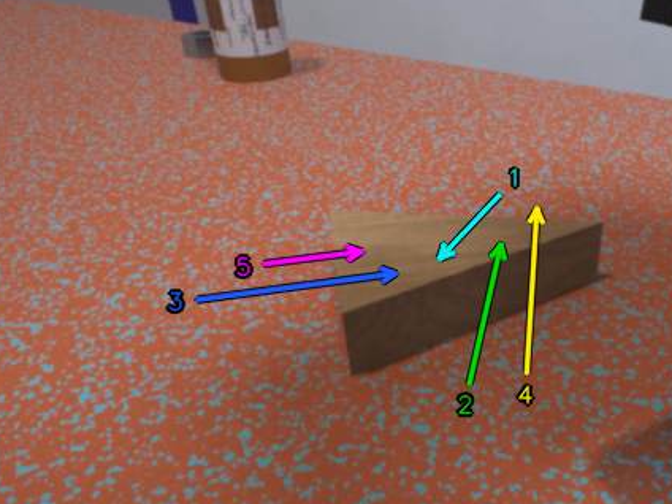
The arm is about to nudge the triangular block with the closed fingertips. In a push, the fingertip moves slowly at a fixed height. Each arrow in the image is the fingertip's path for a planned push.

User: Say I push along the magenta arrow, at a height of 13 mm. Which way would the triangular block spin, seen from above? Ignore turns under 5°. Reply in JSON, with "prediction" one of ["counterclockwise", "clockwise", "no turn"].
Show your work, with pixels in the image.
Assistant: The push goes from (264, 263) to (361, 251).
In the image, it goes mostly right.
The center of mass is at (430, 273). Projected to the push's height, it's at (429, 261).
The push's line passes above the center of mass.
Pushing right, above the center of mass, turns it clockwise.
Answer: {"prediction": "clockwise"}
